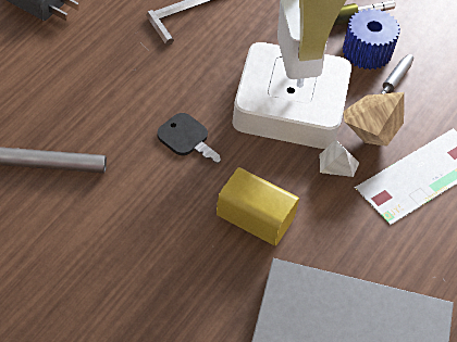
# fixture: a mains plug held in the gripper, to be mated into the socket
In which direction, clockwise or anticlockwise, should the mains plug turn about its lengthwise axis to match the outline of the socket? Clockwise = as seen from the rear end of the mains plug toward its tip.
clockwise

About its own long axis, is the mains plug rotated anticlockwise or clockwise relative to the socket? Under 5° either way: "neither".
anticlockwise

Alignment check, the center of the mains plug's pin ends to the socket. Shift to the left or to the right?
left

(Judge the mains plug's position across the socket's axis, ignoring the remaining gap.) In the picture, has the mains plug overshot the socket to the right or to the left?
It has overshot to the right.
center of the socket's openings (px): (293,79)
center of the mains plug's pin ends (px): (297,74)
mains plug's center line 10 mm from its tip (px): (298,63)
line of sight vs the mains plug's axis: 43°
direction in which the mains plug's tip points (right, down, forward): [0.06, 0.55, 0.84]
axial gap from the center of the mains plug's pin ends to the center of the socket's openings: 6.0 mm
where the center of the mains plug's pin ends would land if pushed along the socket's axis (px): (295,81)
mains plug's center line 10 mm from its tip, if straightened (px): (299,64)
